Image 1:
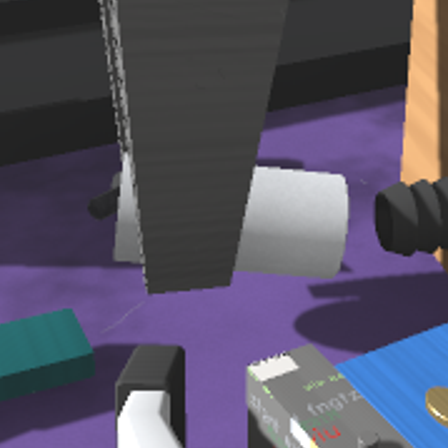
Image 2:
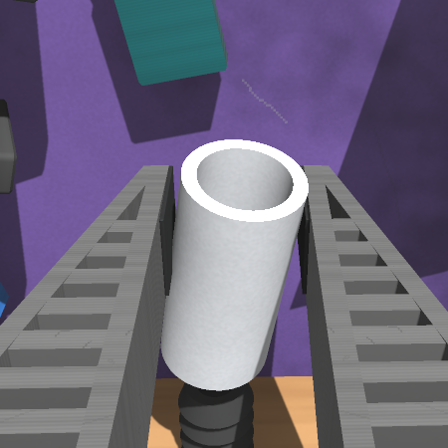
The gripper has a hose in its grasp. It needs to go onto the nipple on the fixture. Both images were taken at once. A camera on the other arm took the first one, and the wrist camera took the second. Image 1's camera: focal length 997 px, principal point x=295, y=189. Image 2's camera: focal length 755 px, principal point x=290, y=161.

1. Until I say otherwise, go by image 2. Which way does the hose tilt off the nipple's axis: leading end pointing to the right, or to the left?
left
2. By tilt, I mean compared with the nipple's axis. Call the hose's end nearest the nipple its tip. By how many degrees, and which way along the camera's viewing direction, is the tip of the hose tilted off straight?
9° away from the camera
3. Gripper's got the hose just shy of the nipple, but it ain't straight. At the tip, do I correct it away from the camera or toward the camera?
Toward
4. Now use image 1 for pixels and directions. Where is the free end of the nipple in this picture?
x=383, y=221
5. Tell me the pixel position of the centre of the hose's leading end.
x=336, y=226
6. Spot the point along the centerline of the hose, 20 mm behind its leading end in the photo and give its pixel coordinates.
x=235, y=217
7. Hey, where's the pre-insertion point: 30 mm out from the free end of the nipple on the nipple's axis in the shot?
x=234, y=238
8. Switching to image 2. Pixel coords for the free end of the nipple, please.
x=215, y=382
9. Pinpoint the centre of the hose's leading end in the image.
x=214, y=346
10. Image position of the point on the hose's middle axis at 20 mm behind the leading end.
x=227, y=274
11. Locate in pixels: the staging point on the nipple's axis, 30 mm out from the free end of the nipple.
x=211, y=261
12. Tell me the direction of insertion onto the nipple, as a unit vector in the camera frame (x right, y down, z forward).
[-0.02, 0.87, 0.48]
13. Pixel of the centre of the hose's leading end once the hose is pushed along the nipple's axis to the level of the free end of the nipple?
x=215, y=382
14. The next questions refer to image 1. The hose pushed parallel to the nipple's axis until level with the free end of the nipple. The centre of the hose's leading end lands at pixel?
x=383, y=221
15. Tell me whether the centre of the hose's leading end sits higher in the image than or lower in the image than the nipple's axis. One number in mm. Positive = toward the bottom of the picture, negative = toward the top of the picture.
0
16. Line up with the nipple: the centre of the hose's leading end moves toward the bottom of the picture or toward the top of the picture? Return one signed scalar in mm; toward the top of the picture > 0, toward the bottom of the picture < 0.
0
